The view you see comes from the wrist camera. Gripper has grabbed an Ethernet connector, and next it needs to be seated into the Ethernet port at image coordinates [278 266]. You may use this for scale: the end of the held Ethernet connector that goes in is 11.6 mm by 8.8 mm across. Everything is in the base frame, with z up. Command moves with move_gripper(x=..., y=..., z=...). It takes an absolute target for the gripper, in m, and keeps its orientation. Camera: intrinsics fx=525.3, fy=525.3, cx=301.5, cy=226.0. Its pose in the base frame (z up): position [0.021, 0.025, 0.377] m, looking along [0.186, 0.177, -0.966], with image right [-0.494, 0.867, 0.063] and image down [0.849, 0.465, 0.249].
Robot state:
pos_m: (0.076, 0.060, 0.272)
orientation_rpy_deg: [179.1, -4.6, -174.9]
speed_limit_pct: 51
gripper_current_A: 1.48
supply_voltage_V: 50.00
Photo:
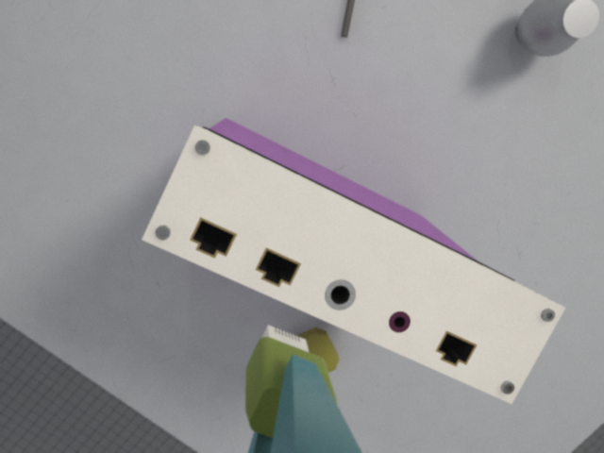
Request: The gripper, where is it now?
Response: (0.076, 0.060, 0.272)

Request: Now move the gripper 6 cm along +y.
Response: move_gripper(x=0.076, y=0.120, z=0.272)

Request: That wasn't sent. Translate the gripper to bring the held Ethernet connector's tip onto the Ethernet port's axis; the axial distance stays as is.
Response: move_gripper(x=0.065, y=0.056, z=0.271)

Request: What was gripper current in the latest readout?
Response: 1.48 A
